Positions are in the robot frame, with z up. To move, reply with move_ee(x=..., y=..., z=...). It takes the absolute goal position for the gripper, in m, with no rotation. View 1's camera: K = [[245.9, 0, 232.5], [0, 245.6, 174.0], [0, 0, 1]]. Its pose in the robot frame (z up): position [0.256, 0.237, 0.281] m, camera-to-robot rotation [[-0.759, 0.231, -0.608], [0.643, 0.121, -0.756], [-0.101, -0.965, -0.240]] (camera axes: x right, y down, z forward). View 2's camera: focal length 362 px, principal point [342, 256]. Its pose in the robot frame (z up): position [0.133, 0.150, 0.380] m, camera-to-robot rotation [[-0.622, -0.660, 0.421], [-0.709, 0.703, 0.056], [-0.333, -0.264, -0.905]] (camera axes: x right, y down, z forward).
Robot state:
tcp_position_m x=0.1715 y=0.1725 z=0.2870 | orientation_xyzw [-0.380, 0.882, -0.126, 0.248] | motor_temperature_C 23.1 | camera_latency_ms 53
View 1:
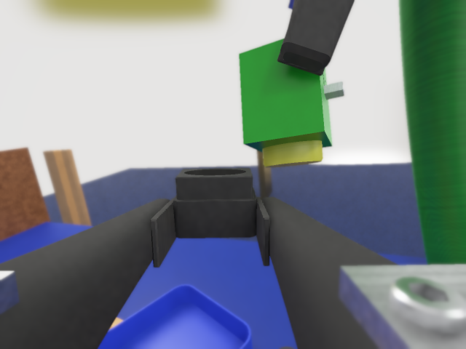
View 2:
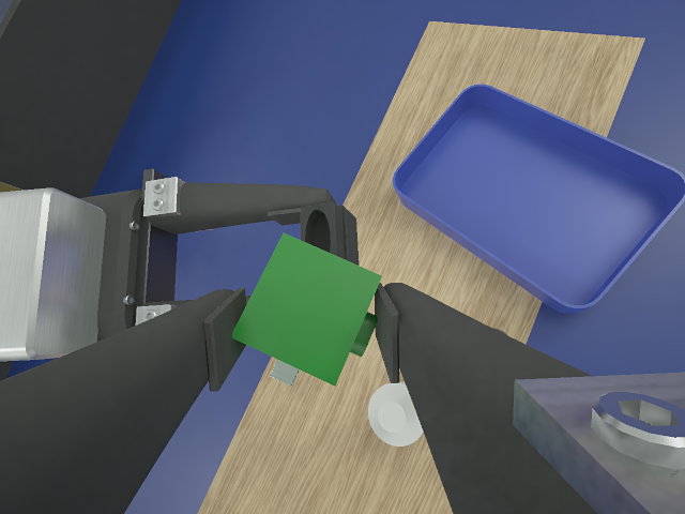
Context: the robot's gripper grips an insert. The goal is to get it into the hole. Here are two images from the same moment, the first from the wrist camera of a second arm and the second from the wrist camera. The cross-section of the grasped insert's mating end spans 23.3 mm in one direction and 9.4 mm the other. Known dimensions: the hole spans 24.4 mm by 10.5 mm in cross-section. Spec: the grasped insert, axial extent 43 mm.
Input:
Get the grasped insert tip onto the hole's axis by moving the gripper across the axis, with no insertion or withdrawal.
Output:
move_ee(x=0.1944, y=0.1531, z=0.2895)
